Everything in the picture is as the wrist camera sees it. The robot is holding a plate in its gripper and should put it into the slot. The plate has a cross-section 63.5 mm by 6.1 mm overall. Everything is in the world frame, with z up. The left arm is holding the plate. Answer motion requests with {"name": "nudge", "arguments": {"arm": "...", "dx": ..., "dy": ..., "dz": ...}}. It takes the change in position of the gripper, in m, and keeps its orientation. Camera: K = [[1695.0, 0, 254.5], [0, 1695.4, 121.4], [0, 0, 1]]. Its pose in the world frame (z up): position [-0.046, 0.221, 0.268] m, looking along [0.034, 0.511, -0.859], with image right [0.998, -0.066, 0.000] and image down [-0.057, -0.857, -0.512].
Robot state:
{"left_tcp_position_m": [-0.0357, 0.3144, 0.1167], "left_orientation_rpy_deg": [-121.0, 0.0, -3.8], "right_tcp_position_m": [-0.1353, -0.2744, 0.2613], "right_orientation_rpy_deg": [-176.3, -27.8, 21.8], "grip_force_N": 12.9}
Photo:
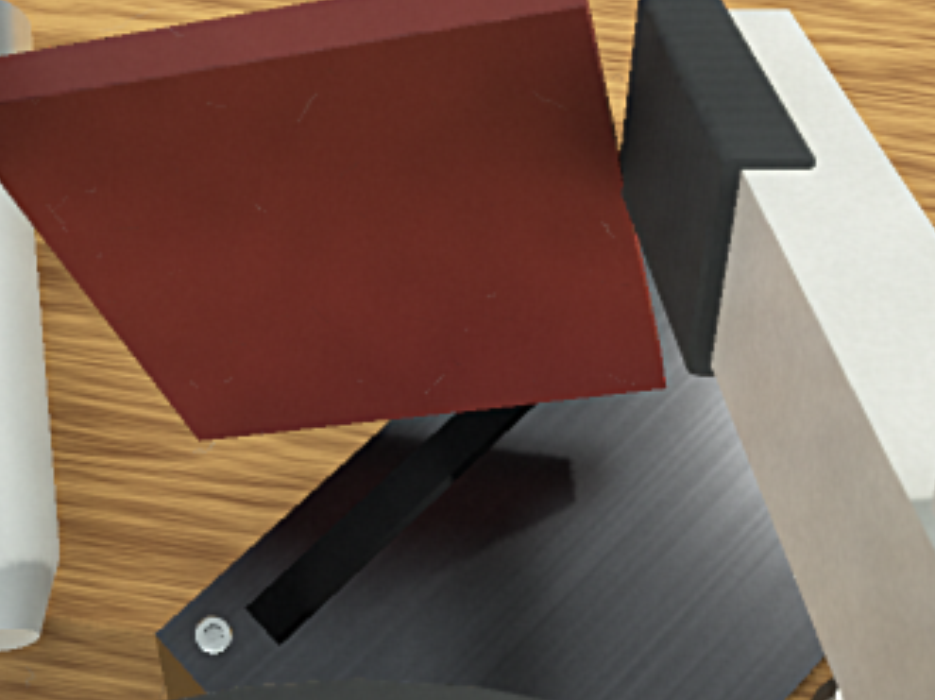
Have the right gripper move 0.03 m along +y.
{"name": "nudge", "arguments": {"arm": "right", "dx": 0.0000, "dy": 0.0300, "dz": 0.0000}}

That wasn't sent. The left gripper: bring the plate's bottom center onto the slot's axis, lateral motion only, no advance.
{"name": "nudge", "arguments": {"arm": "left", "dx": 0.0013, "dy": -0.0067, "dz": 0.0000}}
